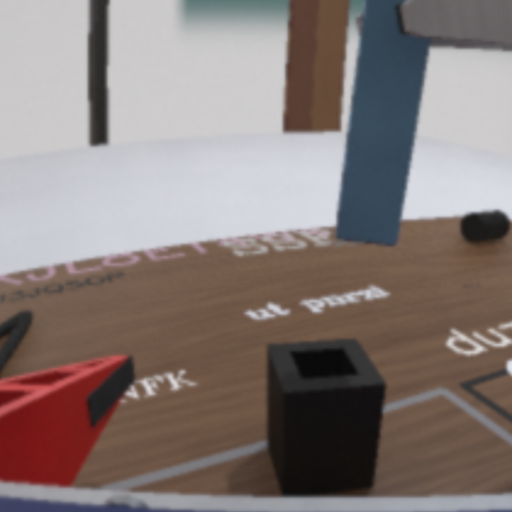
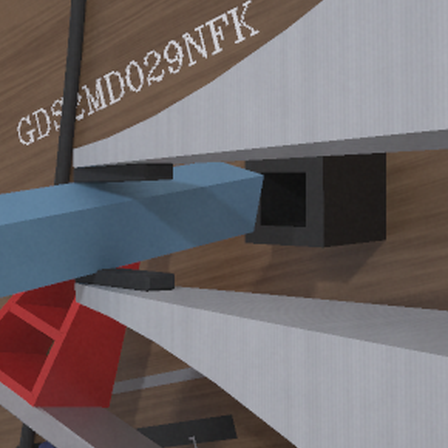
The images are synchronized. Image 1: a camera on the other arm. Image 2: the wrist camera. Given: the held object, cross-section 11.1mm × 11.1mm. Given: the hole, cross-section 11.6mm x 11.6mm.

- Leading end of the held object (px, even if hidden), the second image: (236, 195)
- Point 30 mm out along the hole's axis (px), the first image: (332, 216)
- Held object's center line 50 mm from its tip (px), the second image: (50, 233)
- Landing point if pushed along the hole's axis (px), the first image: (354, 356)
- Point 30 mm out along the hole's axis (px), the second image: (194, 204)
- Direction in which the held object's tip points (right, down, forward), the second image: [0.69, -0.12, 0.71]
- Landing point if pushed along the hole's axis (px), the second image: (311, 191)

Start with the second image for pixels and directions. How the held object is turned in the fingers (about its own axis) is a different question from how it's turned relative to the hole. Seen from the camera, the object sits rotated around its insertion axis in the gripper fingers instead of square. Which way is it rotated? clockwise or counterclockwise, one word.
clockwise

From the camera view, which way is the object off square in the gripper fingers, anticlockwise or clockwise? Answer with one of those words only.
clockwise

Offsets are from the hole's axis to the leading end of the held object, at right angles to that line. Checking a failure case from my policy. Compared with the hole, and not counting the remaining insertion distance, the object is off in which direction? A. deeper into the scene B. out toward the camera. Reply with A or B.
B

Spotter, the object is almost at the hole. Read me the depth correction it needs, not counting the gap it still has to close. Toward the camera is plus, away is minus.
-7.1 mm

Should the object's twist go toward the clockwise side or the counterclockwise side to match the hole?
counterclockwise
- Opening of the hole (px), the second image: (282, 199)
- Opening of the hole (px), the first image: (323, 362)
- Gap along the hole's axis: 26.0 mm
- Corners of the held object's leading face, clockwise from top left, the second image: (219, 163), (262, 177), (253, 227), (211, 212)

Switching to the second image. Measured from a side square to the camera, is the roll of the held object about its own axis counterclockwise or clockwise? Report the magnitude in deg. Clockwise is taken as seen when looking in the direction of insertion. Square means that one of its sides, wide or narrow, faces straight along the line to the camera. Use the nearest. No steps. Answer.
Clockwise, 26 degrees
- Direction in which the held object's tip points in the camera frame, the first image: [-0.12, 0.83, 0.55]

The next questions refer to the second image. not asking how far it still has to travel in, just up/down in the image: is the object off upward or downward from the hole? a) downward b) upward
b

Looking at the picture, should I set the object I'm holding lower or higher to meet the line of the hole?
lower
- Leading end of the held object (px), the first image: (364, 234)
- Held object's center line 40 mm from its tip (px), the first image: (395, 20)

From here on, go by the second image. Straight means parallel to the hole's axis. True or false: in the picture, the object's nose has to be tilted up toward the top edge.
False
